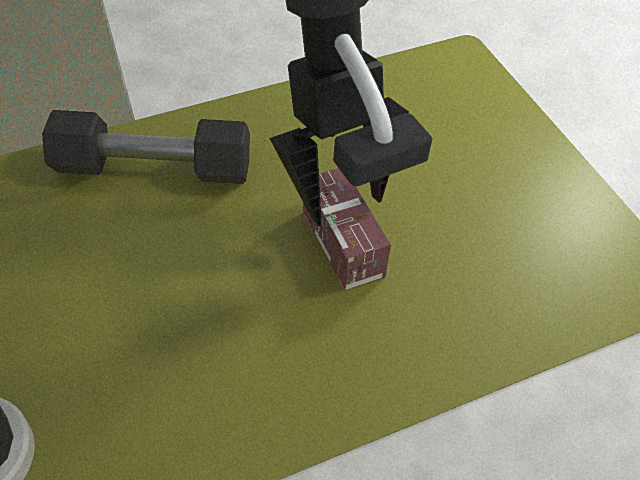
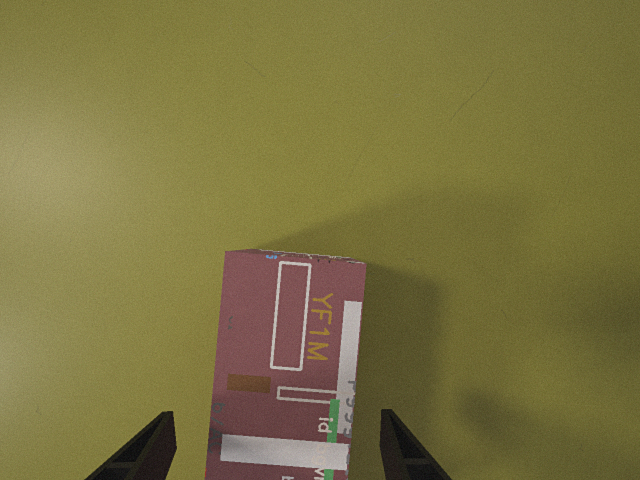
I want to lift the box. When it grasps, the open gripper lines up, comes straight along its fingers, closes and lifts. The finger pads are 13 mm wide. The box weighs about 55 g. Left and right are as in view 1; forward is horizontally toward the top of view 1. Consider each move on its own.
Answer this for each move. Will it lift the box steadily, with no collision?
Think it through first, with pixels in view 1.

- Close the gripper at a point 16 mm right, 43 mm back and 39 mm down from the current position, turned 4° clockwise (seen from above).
Open fingertips: (333, 284) and (391, 263)
Their height above the table: 12 mm
Way in: clear.
The fingers overlap it by 42 mm from their tips.
Width at the pads: 42 mm
Once gripped, the pads press on it head-on.
Weight: about 55 g
Center of mass: (344, 227)
The pads can hold that.
Answer: Yes.

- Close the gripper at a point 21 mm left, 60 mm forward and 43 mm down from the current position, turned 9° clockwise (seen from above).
Open fingertips: (294, 199) and (350, 186)
Their height above the table: 8 mm
Way in: clear.
Between the pads: nothing. They close 4 mm to the side of it.
Answer: No.
